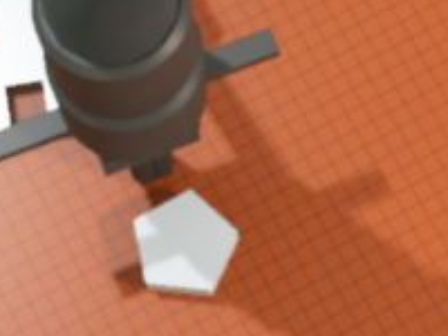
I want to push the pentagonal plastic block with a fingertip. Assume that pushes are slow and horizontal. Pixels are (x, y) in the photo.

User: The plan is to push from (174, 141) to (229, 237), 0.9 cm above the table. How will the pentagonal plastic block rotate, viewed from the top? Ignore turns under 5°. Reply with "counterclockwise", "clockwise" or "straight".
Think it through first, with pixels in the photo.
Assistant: In the photo, it goes mostly down.
The center of mass is at (184, 246).
The push's line passes right of the center of mass.
Pushing down, right of the center of mass, turns it clockwise.
Answer: clockwise
